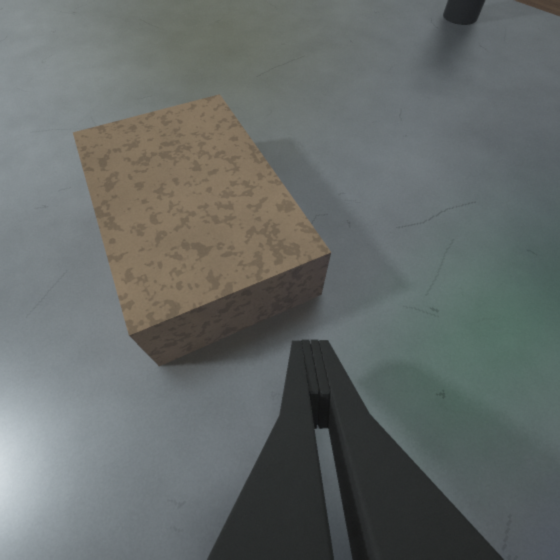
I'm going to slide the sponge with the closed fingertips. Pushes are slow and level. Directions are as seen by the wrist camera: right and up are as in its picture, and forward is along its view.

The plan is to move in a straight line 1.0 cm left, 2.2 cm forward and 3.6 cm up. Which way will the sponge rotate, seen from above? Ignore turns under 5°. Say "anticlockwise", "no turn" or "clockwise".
anticlockwise

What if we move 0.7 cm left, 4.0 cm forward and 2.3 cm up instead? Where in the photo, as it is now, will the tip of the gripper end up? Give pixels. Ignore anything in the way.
(284, 280)

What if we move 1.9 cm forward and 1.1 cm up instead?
(304, 313)

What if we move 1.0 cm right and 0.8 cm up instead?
(343, 329)
